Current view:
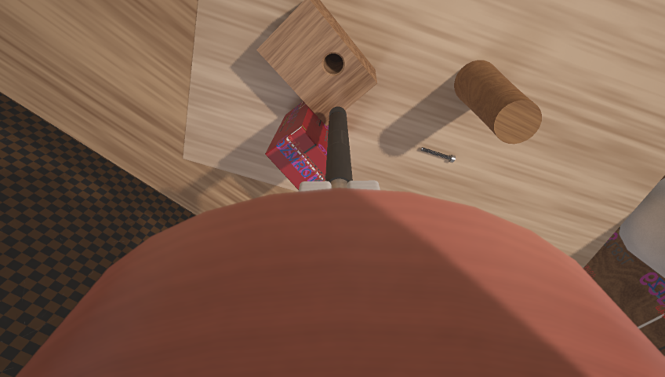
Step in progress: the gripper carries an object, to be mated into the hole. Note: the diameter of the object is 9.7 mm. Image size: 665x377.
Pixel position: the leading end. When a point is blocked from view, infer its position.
(337, 114)
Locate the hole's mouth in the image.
(333, 64)
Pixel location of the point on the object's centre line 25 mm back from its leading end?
(338, 128)
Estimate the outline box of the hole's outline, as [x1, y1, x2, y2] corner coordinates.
[323, 53, 343, 74]
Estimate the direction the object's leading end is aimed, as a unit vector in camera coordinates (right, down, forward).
[0.00, -0.46, 0.89]
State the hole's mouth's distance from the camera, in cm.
22.4 cm
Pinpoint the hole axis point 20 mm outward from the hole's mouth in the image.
(330, 72)
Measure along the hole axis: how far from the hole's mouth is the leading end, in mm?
Can't tell exactly from nearly end-on: roughly 0 to 21 mm. A look from the side would help.
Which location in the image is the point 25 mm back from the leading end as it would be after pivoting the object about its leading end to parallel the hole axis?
(335, 131)
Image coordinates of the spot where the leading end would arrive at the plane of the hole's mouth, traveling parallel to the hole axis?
(339, 105)
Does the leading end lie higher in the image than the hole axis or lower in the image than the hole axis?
lower
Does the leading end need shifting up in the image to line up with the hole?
yes
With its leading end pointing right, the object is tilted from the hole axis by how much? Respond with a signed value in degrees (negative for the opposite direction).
-3
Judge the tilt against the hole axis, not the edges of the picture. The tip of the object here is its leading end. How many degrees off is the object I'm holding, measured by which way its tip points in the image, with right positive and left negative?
-3°
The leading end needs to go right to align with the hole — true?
no
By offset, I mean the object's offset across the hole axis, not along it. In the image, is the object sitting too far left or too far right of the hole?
Right
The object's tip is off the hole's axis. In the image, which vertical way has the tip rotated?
Down
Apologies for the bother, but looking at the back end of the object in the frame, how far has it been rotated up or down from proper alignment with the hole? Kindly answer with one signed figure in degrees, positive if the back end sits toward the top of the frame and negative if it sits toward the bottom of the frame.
+4°
